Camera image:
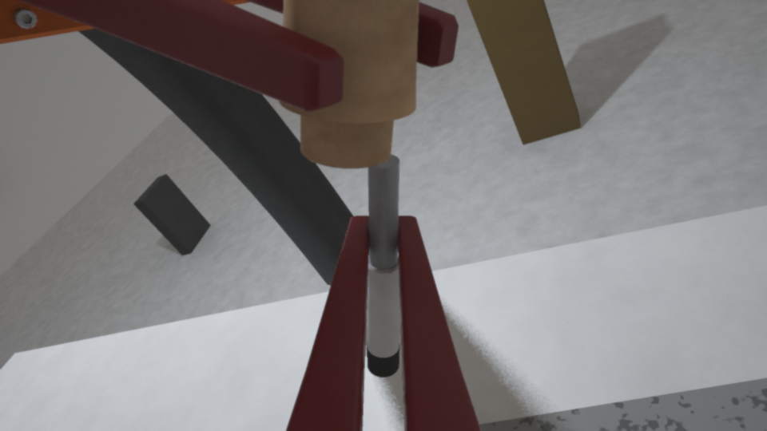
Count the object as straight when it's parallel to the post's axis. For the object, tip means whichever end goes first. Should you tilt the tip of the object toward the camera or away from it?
away
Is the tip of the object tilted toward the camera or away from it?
toward
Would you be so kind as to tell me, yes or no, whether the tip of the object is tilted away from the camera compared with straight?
No
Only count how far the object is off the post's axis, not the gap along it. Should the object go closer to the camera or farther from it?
Farther
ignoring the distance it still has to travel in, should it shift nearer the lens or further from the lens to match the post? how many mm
further from the lens, 39.0 mm
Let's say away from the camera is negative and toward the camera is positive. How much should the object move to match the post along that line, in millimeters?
-39.0 mm
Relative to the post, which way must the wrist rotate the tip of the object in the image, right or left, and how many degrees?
Right, 4 degrees
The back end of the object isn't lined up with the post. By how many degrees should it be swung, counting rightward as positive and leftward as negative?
-4°
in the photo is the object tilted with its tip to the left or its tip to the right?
left
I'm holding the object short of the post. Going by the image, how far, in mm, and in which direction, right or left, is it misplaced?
7.8 mm, left
